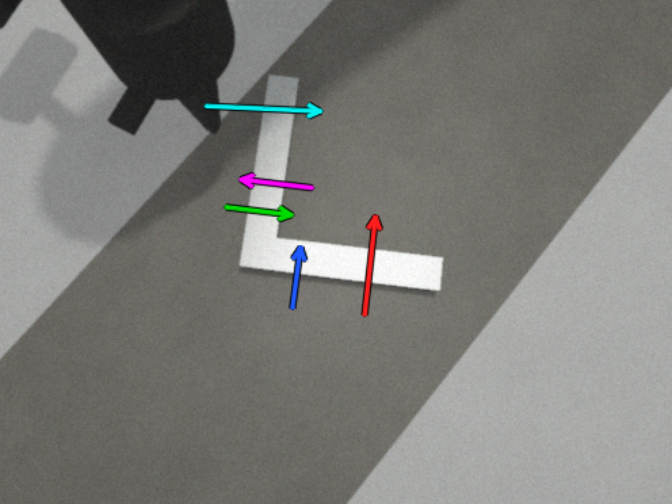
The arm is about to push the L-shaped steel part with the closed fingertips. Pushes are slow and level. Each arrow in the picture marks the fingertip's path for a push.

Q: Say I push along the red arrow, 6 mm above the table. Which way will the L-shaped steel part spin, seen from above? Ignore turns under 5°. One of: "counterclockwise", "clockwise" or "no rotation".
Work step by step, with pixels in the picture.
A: The push goes from (364, 314) to (375, 217).
In the picture, it goes mostly up.
The center of mass is at (308, 213).
The push's line passes right of the center of mass.
Pushing up, right of the center of mass, turns it counterclockwise.
Answer: counterclockwise
